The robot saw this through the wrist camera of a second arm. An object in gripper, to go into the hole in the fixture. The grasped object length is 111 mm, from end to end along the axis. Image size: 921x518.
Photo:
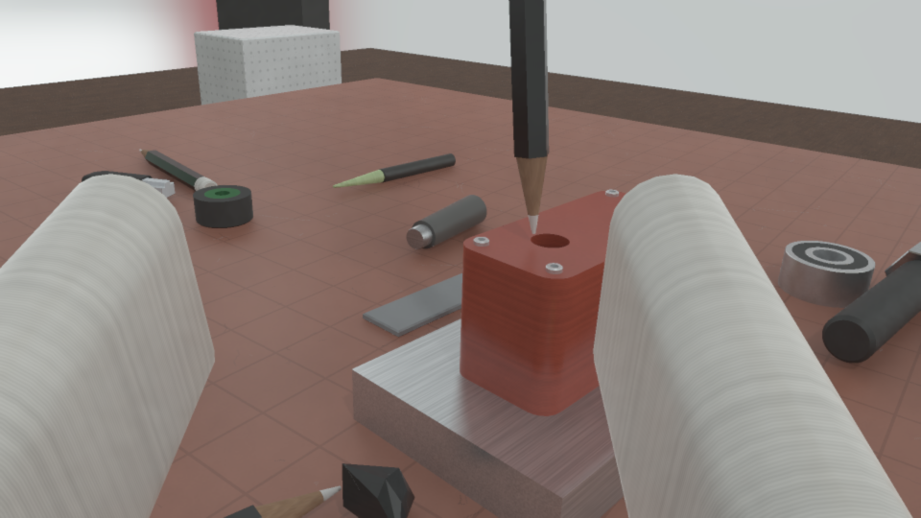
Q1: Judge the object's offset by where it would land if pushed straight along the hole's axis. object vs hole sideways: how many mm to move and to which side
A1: 5 mm, right

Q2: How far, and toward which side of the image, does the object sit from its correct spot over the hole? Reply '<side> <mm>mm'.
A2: left 5mm

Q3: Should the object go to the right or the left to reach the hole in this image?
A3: The right

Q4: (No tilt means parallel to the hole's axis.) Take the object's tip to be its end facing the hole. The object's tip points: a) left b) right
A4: b

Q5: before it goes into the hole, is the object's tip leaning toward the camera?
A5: yes

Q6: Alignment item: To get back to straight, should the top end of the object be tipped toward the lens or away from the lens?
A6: The top end should be tipped 3° toward the lens.

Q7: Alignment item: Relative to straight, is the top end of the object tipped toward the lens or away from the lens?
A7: The top end is tipped 3° away from the lens.

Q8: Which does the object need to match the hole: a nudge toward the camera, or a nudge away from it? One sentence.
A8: It needs a nudge away from the camera.

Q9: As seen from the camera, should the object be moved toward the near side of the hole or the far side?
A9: far
